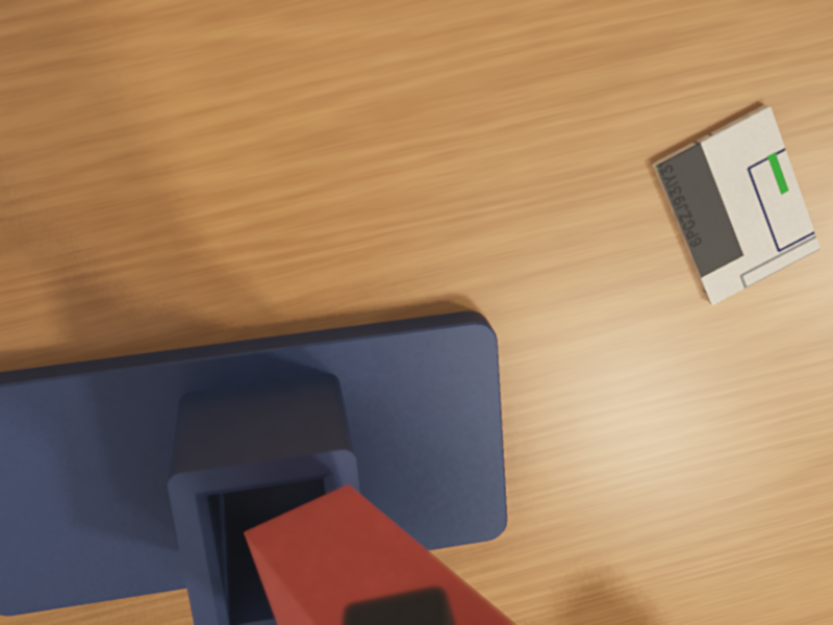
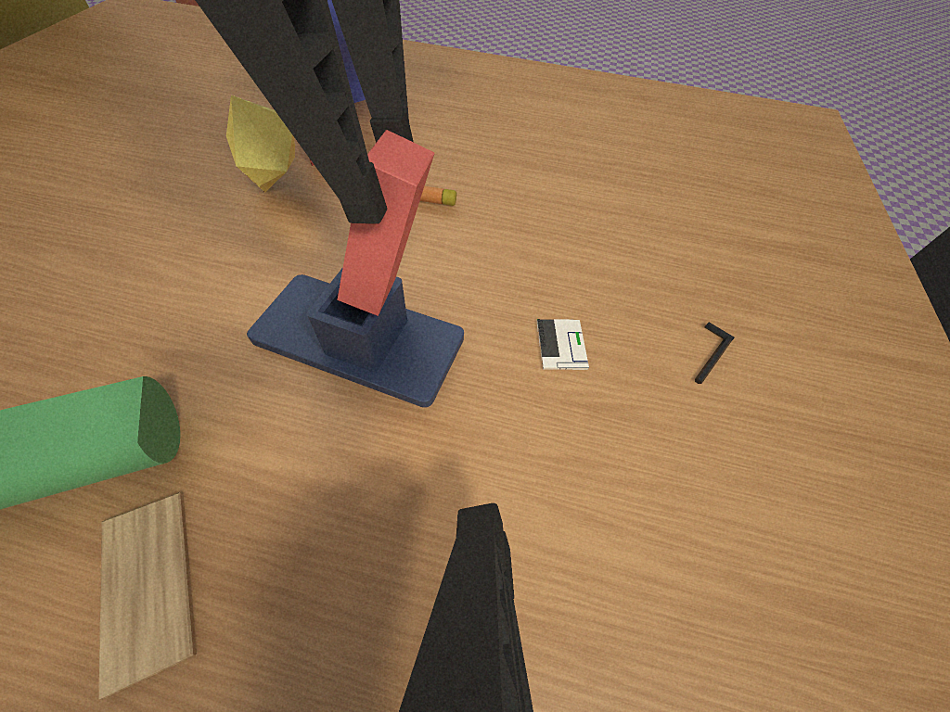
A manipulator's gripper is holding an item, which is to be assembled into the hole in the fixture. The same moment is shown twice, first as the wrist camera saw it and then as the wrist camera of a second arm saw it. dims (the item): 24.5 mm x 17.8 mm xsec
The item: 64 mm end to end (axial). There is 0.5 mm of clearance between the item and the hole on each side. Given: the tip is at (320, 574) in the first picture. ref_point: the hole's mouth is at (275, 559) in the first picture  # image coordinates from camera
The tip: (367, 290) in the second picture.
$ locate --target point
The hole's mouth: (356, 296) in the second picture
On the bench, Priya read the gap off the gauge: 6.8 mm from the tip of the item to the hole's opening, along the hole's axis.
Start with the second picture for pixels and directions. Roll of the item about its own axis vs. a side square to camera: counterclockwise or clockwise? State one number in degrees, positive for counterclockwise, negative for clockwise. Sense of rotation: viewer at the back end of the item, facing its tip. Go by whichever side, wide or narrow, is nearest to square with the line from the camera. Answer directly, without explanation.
-9

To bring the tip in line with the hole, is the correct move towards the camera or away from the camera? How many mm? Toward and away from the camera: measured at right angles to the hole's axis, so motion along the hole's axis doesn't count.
4 mm away

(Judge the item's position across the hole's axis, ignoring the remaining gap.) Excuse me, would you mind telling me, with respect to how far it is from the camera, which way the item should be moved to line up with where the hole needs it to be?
Farther from the camera

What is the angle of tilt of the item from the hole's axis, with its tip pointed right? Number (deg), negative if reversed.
-19

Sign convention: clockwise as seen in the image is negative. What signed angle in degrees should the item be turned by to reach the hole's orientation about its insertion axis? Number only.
-10

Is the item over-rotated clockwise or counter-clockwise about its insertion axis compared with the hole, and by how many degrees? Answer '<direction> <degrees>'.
counter-clockwise 10

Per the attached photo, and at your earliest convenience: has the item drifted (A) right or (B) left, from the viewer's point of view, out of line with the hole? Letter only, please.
A

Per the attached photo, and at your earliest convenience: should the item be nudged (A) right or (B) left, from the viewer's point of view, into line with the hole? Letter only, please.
B
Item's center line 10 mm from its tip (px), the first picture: (341, 598)
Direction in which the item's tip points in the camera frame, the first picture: [-0.40, -0.14, 0.91]
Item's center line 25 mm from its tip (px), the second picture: (378, 247)
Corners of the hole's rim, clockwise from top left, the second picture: (351, 271), (387, 283), (360, 323), (322, 310)
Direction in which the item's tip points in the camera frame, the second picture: [-0.36, 0.56, 0.74]
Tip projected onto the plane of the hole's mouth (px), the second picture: (369, 300)
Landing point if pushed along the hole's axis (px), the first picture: (317, 550)
